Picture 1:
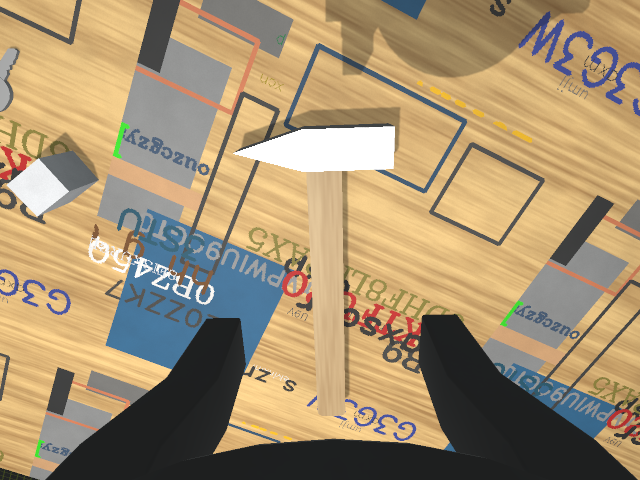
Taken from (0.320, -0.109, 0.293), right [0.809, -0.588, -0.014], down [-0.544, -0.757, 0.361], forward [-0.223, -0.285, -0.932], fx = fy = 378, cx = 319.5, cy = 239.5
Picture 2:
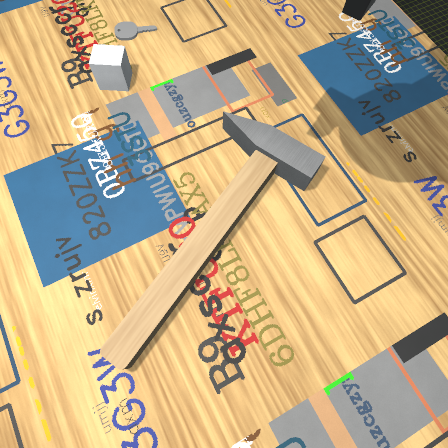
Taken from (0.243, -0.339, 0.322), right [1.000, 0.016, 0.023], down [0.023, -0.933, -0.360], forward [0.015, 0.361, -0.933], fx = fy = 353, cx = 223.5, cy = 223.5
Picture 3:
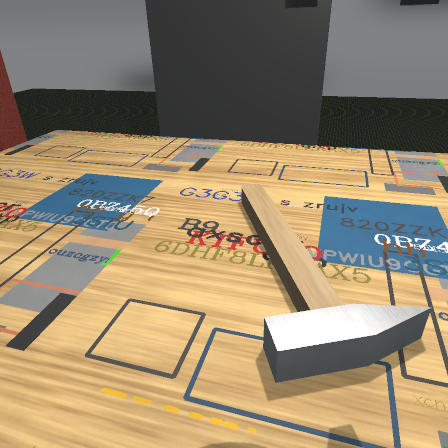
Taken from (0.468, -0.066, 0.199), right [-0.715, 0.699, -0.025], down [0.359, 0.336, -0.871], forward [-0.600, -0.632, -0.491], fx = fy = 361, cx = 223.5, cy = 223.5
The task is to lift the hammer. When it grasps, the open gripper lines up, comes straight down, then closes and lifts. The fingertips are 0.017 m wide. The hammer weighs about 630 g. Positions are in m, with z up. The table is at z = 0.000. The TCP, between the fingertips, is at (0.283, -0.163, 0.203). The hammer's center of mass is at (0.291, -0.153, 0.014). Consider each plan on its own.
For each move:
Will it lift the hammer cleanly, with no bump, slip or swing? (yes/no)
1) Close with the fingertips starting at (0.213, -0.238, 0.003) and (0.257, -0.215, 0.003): no
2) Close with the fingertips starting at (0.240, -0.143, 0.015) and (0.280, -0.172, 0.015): no
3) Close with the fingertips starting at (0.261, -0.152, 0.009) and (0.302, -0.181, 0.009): yes
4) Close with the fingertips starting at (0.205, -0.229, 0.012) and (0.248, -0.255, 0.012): no
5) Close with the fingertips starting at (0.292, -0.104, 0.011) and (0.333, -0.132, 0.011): no
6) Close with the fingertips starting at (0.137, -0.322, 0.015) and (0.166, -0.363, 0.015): no
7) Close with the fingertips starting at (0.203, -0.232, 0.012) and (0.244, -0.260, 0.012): no
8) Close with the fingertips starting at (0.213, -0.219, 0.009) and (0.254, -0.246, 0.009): no
